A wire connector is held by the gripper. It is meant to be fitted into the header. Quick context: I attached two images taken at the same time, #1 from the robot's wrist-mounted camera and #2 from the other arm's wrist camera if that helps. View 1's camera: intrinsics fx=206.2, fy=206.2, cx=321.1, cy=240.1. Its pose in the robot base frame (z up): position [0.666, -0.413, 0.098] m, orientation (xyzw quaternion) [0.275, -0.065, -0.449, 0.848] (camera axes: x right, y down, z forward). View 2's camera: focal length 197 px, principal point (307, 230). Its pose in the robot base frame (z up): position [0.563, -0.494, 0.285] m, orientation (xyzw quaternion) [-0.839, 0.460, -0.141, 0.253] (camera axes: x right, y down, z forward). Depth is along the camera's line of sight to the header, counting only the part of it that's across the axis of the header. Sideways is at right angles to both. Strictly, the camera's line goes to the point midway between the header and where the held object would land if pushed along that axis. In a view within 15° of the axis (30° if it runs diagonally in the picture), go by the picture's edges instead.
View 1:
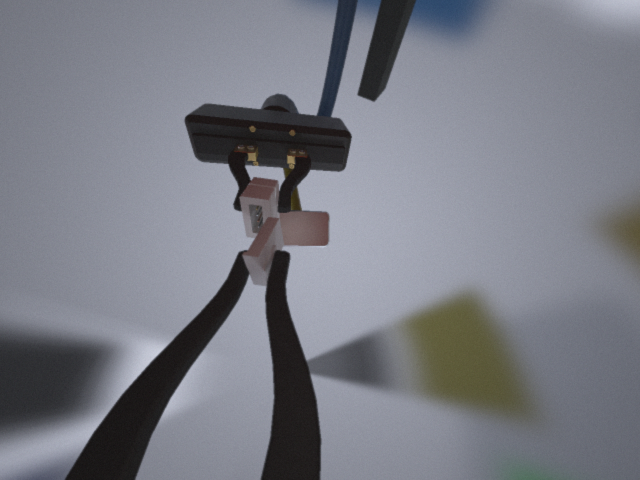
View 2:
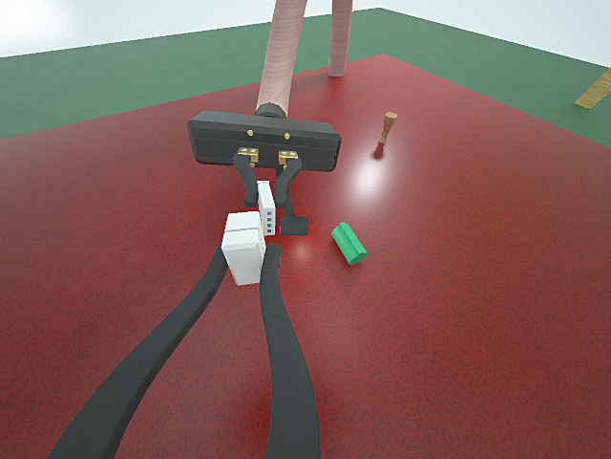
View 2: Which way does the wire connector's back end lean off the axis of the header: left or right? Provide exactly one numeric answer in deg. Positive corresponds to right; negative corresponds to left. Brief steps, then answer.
Leading end at (269, 222)
20 mm back along its center line: (265, 202)
If it were straight, that would be at (268, 203)
The difference has a component of 3.4 px left
At about 1.61 px/mm, that's 3.4 / 1.61 = 2.1 mm
Its back end leans asin(2.1 / 20) = 6° that way, so its leading end points right
Answer: -6
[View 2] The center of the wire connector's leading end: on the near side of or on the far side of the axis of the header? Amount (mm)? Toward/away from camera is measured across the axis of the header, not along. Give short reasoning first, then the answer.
View 2: leading end at (269, 222), header at (248, 233)
View 1: leading end at (276, 231), header at (256, 220)
Let g be the gap along the axis, d the offset away from view 2's camera, and s the offset to the right in view 2
s ≈ 10.9 mm
In view 2 it looks 6.9 mm out along the axis: 0.66 g - 0.75 d + 0.05 s = 6.9
In view 1 it looks 12.0 mm across the axis (right is positive): -0.56 d + 0.83 s = 12.0
Solving: g = 3.6 mm, d = -5.3 mm
Answer: near side, 5.3 mm
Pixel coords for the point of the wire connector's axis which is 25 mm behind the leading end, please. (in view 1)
(259, 265)
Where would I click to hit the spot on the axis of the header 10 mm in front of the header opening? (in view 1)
(251, 231)
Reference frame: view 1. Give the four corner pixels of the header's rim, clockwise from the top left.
(248, 204), (261, 205), (264, 234), (252, 232)
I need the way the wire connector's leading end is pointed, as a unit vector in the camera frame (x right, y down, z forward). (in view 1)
[0.17, -0.67, 0.72]
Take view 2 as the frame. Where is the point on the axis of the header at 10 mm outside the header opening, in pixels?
(249, 222)
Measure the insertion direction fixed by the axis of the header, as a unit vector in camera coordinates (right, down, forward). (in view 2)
[0.17, 0.65, -0.74]
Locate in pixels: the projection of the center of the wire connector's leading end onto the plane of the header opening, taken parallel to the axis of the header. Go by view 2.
(269, 226)
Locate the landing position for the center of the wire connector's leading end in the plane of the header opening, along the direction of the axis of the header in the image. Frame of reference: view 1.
(277, 227)
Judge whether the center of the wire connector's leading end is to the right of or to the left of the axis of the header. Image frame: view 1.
right
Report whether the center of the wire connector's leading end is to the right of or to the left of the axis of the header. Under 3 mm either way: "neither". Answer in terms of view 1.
right
